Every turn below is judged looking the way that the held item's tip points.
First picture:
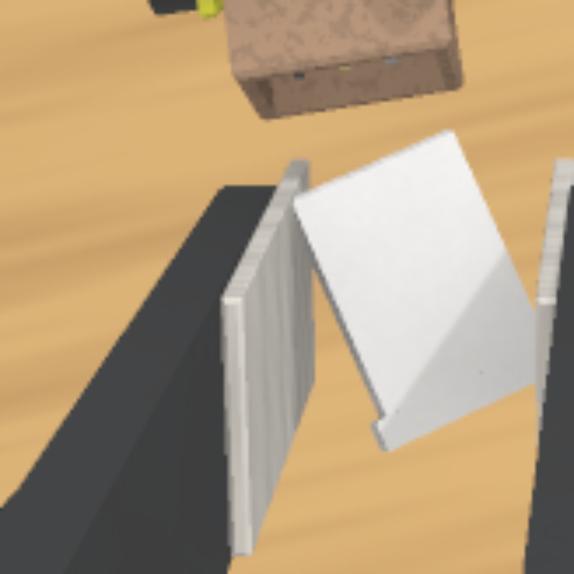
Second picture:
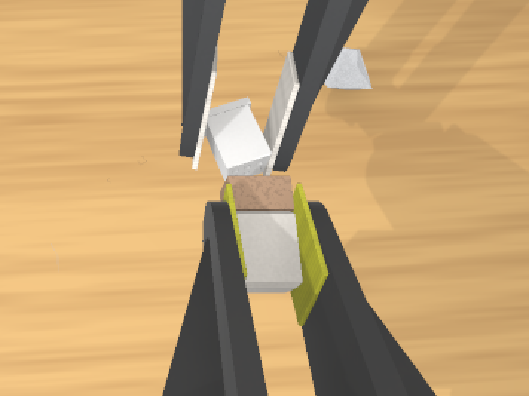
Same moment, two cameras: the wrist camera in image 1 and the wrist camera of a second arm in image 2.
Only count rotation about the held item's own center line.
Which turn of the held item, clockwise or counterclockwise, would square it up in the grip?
Counterclockwise
